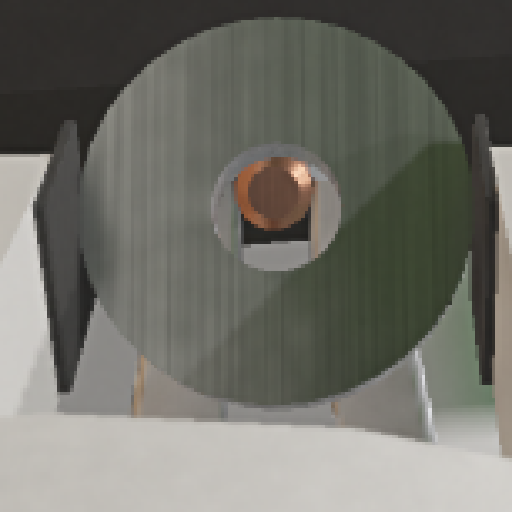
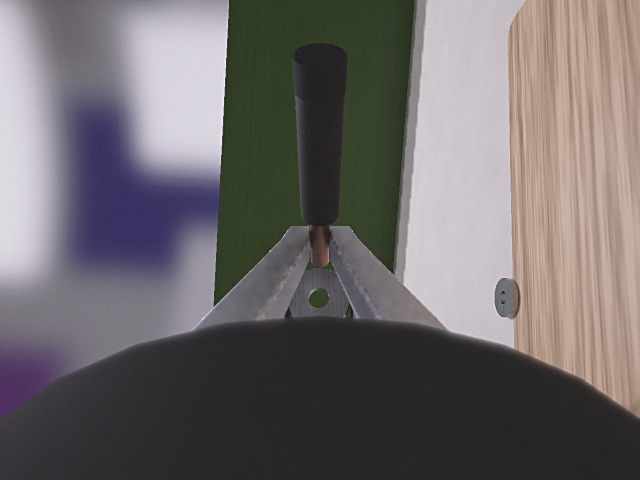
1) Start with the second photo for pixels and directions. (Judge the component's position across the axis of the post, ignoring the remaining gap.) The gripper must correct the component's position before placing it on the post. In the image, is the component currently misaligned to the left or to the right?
To the left

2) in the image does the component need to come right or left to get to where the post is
right

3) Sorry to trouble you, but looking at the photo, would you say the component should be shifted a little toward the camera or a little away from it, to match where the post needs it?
toward

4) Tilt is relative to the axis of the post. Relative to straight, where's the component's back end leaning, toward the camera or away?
It's leaning away from the camera.

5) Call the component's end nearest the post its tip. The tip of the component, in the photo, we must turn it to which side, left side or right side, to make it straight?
right
